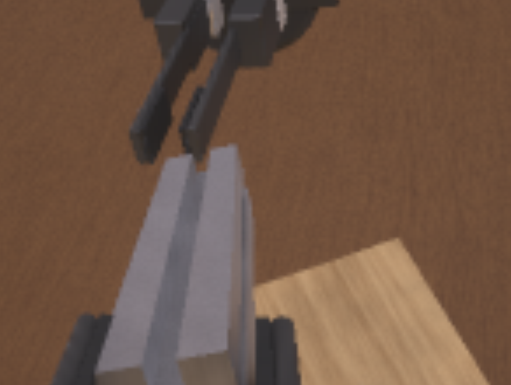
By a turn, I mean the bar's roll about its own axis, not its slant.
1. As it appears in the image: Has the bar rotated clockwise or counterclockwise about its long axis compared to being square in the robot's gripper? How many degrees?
Counterclockwise, 13 deg

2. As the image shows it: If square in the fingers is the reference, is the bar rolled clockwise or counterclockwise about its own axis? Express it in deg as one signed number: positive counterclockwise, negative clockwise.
13

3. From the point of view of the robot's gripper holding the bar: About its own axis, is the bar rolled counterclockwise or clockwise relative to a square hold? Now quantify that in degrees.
Counterclockwise, 13 deg

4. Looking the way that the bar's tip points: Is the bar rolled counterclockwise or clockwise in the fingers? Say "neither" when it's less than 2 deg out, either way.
Counterclockwise
